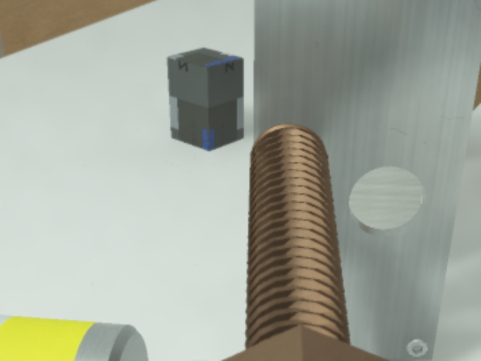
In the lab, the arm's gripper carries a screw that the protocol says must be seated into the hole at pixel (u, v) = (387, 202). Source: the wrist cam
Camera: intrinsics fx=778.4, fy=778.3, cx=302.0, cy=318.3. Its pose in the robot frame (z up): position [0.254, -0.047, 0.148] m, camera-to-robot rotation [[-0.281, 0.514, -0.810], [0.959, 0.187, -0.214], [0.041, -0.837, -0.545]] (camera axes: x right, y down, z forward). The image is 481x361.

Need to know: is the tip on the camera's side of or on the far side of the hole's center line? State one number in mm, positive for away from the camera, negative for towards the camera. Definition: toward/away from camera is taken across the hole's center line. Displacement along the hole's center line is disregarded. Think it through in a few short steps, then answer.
Tip at (288, 157), hole at (387, 202)
Gap along the axis ≈ 10.9 mm
Pushed straight in, it lands at (289, 141)
Its miss has a component of 71.8 px towards the camera
Scale that way ≈ 3.48 px/mm
Offset = 71.8 / 3.48 = 20.6 mm
=> -20.6
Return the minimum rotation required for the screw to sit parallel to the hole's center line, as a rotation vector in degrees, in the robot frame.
[2, -8, -3]
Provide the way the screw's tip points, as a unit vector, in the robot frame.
[-0.94, -0.32, 0.15]
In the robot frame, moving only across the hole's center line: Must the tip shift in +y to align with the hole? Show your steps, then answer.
Move right ≈ 24.6 mm, along [-0.28, 0.95, 0.16]
Move away from the camera ≈ 20.6 mm, along [-0.05, 0.16, -0.99]
y: 24.6 × 0.95 + 20.6 × 0.16 = 26.7 mm
=> yes
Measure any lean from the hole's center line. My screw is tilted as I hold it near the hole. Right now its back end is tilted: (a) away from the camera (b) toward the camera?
a
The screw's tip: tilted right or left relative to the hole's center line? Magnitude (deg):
1 degree left
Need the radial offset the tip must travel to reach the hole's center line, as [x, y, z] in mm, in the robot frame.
[-7.8, 26.5, -16.4]
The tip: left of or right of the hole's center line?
left
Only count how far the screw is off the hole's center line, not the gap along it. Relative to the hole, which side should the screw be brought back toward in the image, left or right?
Right
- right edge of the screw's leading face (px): (324, 152)
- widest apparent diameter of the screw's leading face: 72 px
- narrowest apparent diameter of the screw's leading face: 63 px
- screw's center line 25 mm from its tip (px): (291, 213)
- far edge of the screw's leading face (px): (293, 187)
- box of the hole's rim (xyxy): [349, 166, 425, 236]
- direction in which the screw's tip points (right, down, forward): [-0.04, -0.66, 0.75]
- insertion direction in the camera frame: [0.00, -0.55, 0.84]
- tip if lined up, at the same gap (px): (391, 220)
